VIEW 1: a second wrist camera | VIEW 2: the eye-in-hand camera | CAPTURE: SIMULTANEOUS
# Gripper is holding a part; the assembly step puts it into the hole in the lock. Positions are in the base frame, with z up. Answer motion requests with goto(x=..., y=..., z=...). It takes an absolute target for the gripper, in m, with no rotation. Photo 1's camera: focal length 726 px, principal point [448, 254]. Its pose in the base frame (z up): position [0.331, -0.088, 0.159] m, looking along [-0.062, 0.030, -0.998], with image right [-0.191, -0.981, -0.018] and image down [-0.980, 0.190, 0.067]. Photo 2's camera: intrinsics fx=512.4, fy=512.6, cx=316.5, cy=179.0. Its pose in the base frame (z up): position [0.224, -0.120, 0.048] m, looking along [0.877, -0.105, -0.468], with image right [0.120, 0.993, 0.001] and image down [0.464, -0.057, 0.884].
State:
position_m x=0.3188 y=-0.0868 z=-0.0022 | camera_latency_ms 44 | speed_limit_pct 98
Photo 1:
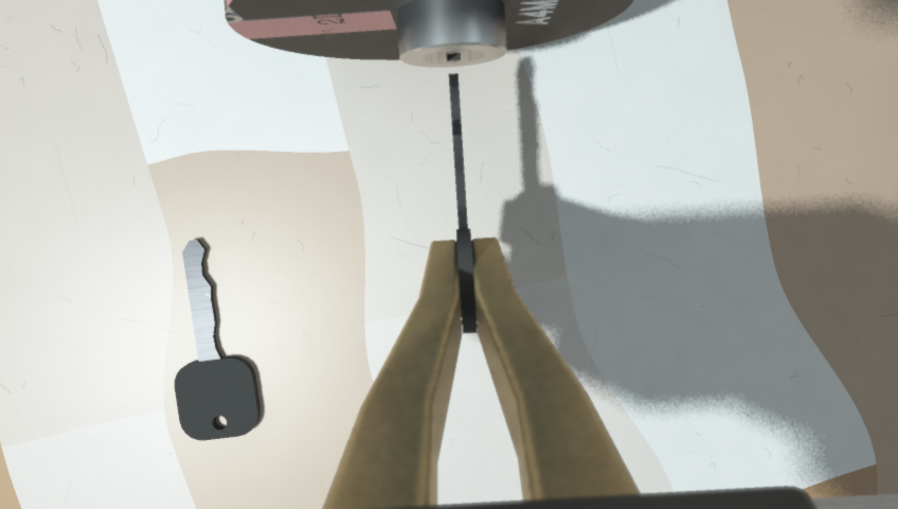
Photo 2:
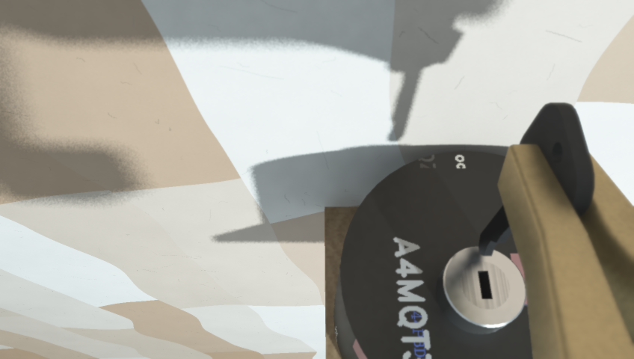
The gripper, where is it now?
x=0.3188 y=-0.0868 z=-0.0022
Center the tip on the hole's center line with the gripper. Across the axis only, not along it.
goto(x=0.3188, y=-0.0870, z=0.0067)
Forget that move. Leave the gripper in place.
goto(x=0.3188, y=-0.0868, z=-0.0022)
